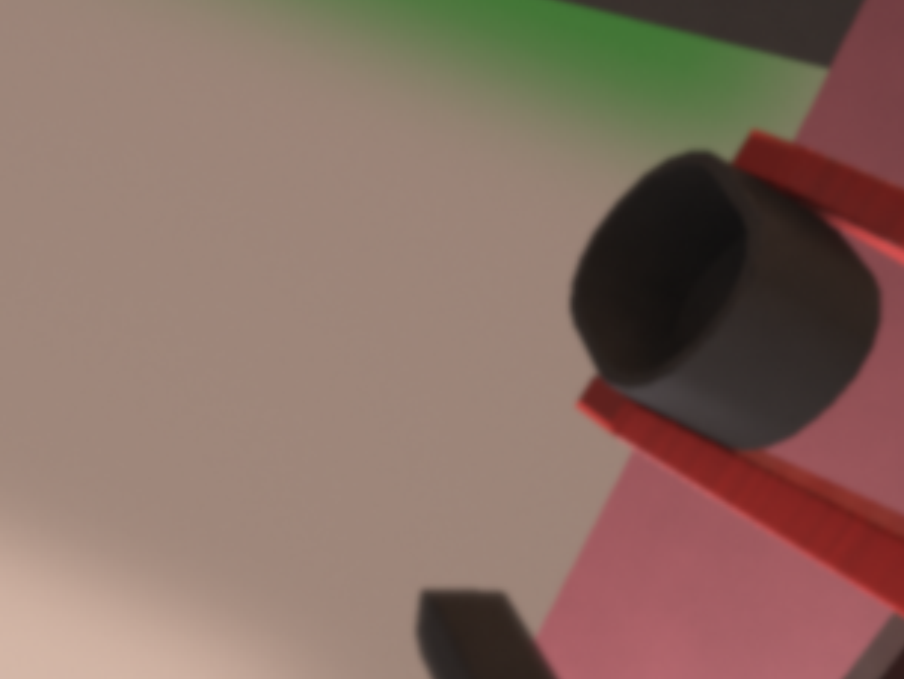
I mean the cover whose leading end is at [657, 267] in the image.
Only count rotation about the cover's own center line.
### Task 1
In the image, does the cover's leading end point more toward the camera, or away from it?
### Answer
Toward
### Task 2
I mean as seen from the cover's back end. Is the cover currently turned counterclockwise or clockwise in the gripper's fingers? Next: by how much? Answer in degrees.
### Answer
Counterclockwise, 16 degrees
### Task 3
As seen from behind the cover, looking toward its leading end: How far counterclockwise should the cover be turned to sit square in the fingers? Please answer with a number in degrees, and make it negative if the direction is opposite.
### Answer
-16
